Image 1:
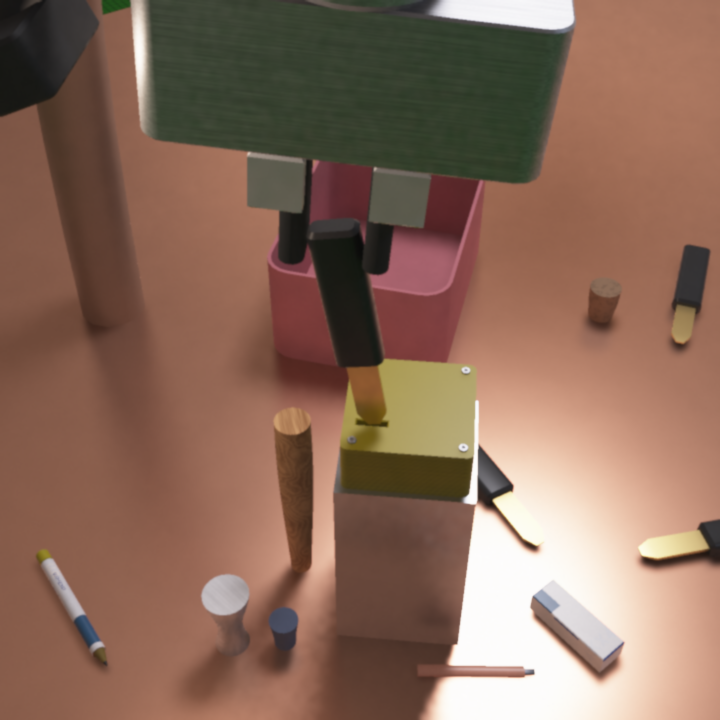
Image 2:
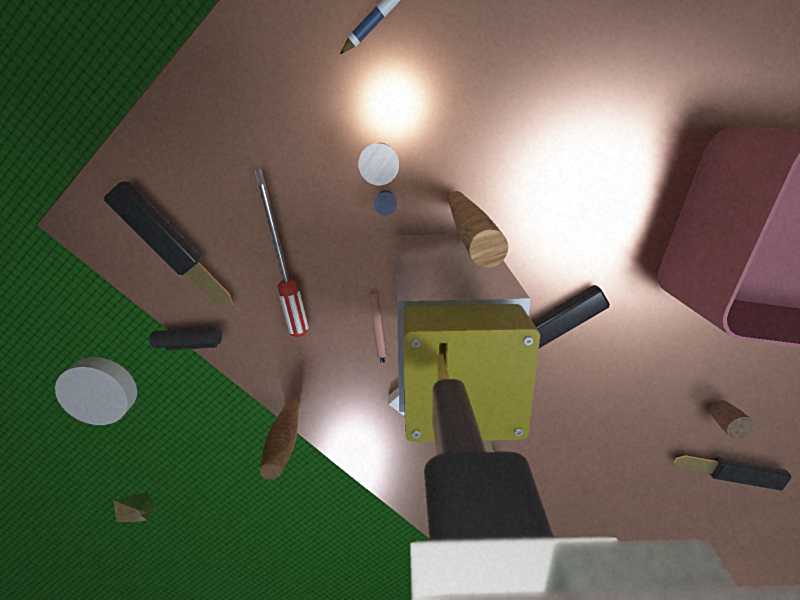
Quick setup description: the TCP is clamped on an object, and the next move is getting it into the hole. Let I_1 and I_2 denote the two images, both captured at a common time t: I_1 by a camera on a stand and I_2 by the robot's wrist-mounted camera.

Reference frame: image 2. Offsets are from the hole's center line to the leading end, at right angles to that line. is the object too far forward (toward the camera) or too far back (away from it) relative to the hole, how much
too far back, 1 mm

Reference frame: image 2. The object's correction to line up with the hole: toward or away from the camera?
Toward

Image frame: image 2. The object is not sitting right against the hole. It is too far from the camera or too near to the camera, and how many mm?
Too far from the camera, by 1 mm.

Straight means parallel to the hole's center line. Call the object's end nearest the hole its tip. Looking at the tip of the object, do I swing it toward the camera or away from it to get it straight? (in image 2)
Toward

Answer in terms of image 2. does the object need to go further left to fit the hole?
no
